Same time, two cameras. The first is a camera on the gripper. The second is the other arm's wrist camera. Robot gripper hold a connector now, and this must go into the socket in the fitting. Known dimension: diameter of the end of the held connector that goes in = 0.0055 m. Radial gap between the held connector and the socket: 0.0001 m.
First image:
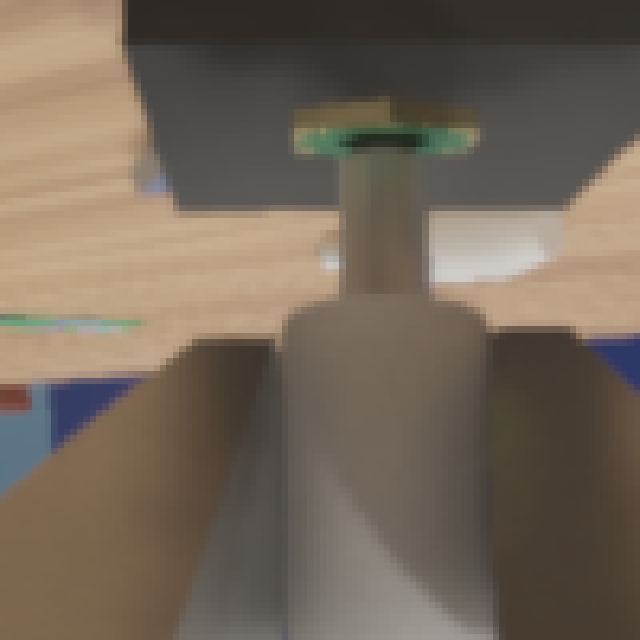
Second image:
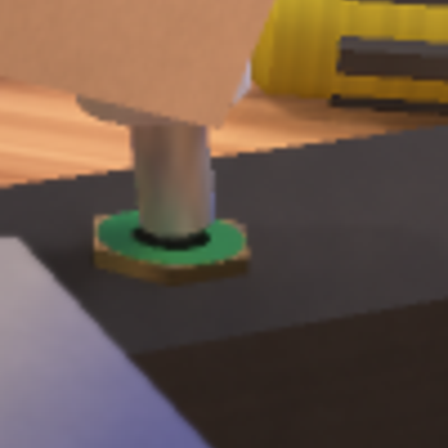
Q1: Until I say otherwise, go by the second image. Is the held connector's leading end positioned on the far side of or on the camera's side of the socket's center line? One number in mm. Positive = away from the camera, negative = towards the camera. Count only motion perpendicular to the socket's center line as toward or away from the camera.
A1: 0.4
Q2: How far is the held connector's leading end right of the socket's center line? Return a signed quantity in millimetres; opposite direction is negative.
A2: 0.5
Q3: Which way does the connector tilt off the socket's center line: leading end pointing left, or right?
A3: Right
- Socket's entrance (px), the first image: (383, 141)
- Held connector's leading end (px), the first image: (384, 152)
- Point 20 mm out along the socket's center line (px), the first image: (388, 470)
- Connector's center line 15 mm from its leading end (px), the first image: (386, 389)
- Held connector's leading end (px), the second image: (178, 228)
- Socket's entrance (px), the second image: (170, 236)
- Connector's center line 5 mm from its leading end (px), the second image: (172, 165)
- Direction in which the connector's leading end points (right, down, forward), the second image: [0.11, 0.85, 0.51]
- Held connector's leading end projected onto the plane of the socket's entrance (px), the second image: (178, 235)
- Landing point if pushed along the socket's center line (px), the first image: (384, 143)
